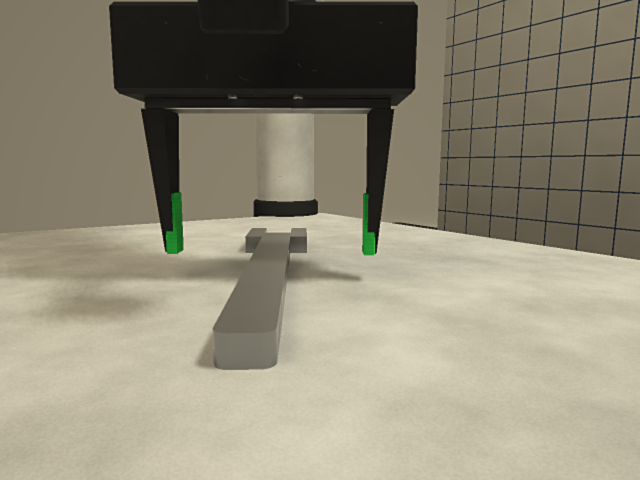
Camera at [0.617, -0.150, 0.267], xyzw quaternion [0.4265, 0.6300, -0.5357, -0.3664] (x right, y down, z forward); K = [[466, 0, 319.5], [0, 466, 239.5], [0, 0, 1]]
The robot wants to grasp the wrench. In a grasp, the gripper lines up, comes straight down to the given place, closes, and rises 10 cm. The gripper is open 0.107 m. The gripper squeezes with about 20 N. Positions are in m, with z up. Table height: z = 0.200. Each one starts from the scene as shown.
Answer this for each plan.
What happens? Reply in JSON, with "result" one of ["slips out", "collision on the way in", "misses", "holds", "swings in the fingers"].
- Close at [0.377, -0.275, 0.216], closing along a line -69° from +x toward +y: {"result": "misses"}
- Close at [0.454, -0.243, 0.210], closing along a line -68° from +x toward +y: {"result": "swings in the fingers"}
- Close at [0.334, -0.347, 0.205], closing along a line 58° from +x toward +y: {"result": "collision on the way in"}
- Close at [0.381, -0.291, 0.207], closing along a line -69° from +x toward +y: {"result": "holds"}
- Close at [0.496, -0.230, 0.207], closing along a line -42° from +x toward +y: {"result": "slips out"}
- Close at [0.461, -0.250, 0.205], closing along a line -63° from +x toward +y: {"result": "swings in the fingers"}
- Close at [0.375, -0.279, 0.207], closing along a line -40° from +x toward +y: {"result": "swings in the fingers"}
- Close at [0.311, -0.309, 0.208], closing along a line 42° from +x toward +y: {"result": "collision on the way in"}
